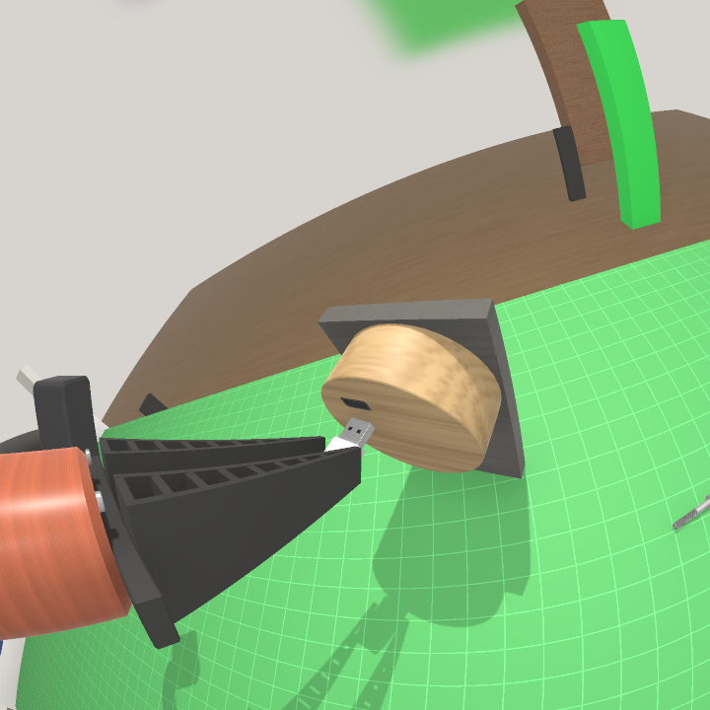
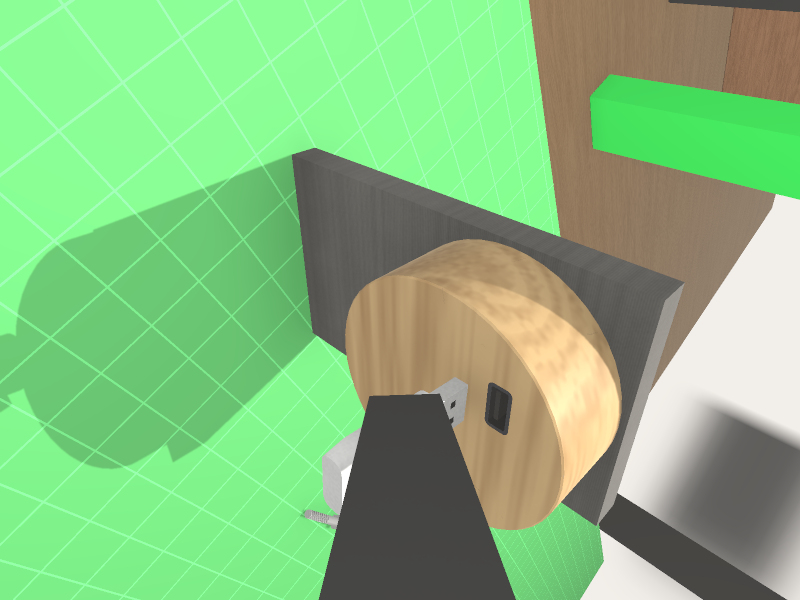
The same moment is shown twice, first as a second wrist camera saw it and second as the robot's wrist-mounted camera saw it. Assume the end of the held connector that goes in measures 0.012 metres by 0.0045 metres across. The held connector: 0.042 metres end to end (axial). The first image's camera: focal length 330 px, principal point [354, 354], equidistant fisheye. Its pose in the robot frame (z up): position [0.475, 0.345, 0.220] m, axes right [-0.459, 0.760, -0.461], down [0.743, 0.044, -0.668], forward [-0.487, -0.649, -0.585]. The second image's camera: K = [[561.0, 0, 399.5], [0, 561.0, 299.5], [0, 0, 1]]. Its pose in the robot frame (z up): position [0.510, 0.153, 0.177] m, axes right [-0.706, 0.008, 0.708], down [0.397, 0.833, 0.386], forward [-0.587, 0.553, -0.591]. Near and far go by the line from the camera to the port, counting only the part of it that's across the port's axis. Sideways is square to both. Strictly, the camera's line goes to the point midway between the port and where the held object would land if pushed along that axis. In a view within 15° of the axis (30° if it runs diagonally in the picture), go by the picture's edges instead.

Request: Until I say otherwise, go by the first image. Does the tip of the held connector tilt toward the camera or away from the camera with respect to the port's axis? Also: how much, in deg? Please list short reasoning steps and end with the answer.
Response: If it were straight, the held connector would be seen about 70° from end-on
It's seen about 74° from end-on
Its rear end leans 74 - 70 = 4° away from the camera, so its tip points toward the camera
So: 4° toward

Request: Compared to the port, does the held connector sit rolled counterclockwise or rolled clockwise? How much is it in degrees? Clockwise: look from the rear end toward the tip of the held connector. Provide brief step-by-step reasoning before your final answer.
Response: Across its tip, its midline runs from [354, 419] to [373, 425]
Matched to the port, that would run from [353, 419] to [373, 425]
So it's rolled about 1° counterclockwise
So: 1° counterclockwise

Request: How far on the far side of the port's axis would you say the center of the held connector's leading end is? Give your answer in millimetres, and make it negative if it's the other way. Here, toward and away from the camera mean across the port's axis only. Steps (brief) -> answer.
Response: The first image: tip at [363, 422], port at [355, 404]
The second image: tip at [459, 398], port at [498, 409]
Let g be the gap along the axis, d the offset away from the first image's camera, and s the offset to the right in the first image
s ≈ 7.0 mm
In the first image it looks 5.5 mm out along the axis: 0.93 g + 0.37 d - 0.01 s = 5.5
In the second image it looks -8.2 mm across the axis (down is positive): -0.97 d - 0.22 s = -8.2
Solving: g = 3.3 mm, d = 6.9 mm
So: 6.9
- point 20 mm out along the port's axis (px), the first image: [333, 442]
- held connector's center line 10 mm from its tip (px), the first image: [351, 440]
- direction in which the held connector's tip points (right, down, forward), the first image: [0.52, -0.74, 0.43]
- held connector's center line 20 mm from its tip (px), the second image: [405, 435]
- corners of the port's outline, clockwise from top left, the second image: [491, 385], [508, 395], [504, 432], [487, 421]
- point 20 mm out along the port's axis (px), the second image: [445, 453]
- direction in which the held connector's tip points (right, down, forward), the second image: [0.70, -0.32, 0.63]
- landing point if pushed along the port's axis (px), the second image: [467, 392]
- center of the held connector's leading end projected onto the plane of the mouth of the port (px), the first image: [366, 416]
